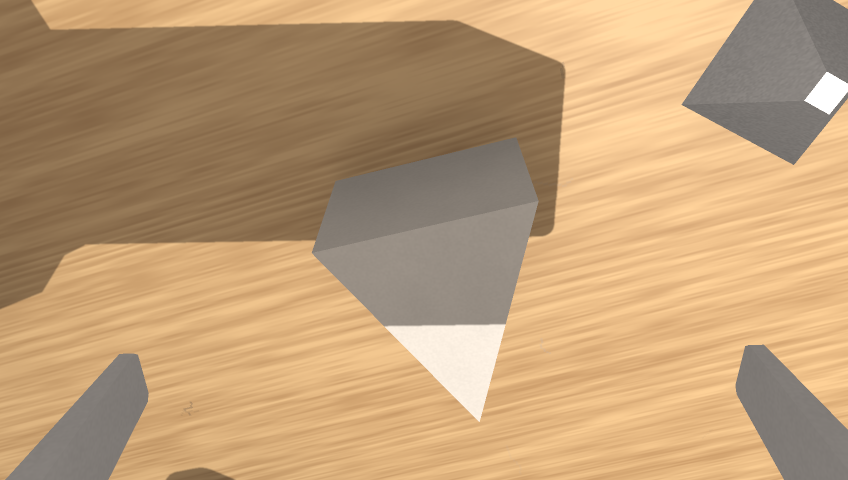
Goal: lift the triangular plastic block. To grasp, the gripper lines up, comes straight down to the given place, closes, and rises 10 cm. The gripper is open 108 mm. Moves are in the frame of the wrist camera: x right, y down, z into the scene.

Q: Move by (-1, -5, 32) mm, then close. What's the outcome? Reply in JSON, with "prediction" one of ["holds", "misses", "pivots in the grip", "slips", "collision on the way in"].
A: {"prediction": "misses"}
